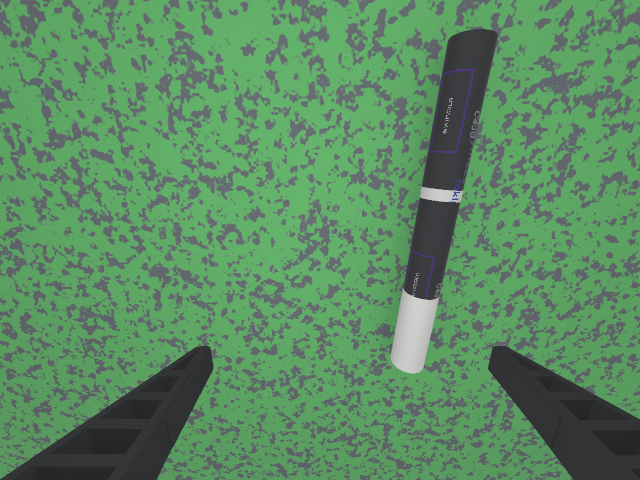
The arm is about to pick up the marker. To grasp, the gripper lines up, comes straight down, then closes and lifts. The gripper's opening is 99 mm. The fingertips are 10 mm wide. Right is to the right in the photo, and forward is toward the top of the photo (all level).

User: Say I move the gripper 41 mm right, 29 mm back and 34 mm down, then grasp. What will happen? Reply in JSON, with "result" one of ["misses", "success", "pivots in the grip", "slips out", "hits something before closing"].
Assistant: {"result": "success"}

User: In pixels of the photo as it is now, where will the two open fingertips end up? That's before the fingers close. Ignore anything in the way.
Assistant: (325, 357) and (520, 357)

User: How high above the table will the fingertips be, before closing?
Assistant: 8 mm

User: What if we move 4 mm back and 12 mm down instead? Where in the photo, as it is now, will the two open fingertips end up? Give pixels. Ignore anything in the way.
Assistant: (224, 343) and (469, 343)

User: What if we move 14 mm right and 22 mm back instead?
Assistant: (256, 404) and (517, 404)

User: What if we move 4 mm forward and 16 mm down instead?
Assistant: (226, 322) and (468, 322)

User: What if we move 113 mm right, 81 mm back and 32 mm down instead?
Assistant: (453, 436) and (631, 436)

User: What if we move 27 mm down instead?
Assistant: (235, 314) and (453, 314)

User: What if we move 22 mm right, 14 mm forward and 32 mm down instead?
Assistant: (283, 282) and (500, 282)
